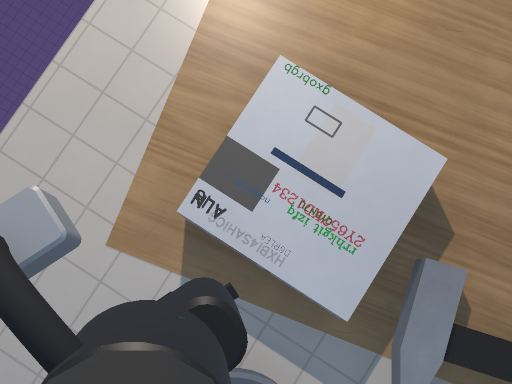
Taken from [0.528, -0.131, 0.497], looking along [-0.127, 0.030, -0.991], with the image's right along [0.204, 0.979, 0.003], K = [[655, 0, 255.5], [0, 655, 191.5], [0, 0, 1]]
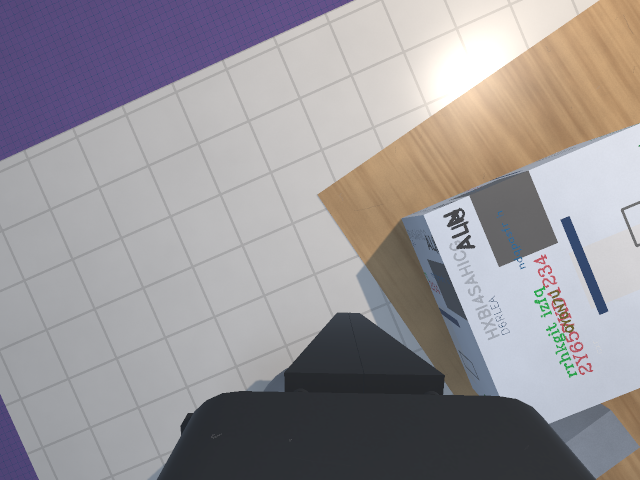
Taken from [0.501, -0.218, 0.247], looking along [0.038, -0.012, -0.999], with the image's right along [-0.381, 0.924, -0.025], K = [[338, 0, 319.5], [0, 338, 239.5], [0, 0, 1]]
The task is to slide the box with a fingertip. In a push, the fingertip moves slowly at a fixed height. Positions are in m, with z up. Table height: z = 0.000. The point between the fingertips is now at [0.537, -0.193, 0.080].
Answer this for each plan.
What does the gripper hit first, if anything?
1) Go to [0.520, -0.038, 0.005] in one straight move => The box
